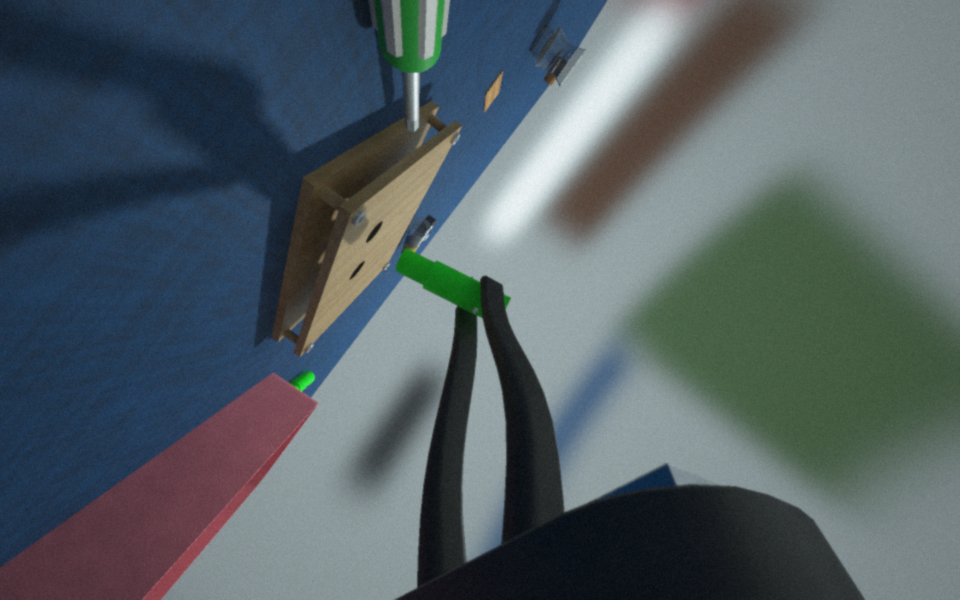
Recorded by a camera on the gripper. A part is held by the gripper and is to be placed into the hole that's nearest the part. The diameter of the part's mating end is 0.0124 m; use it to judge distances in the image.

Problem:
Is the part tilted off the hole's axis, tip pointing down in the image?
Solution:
yes
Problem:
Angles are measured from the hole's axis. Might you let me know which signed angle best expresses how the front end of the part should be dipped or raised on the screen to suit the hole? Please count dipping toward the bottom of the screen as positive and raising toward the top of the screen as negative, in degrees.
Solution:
-10°
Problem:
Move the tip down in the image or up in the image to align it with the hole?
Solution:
up
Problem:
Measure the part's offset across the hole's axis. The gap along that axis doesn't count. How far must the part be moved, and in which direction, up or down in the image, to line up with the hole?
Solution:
3 mm up
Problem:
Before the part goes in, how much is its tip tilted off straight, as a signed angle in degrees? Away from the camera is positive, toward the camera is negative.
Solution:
+9°
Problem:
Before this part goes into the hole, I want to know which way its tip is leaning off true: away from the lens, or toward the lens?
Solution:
Away from the lens
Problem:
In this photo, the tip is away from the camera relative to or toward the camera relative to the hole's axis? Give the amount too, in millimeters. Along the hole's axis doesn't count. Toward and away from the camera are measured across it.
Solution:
Hard to tell from this view: probably between 9 mm toward and 1 mm away. I'd look again from closer, or from another side.
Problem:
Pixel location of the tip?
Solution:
(401, 260)
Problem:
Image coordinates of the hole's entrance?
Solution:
(374, 232)
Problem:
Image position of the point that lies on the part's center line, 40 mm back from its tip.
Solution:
(476, 297)
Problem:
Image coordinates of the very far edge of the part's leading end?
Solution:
(404, 261)
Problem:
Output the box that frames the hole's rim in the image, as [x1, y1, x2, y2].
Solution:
[365, 221, 382, 243]
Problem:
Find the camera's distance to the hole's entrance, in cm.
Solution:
19.2 cm
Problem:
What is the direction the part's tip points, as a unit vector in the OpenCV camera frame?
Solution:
[-0.89, -0.45, 0.02]
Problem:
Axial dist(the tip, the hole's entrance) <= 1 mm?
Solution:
no
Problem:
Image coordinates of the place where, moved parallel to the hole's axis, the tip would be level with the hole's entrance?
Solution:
(368, 235)
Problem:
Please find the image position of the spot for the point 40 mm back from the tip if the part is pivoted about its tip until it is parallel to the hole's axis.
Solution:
(468, 309)
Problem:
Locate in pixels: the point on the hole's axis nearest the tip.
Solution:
(406, 256)
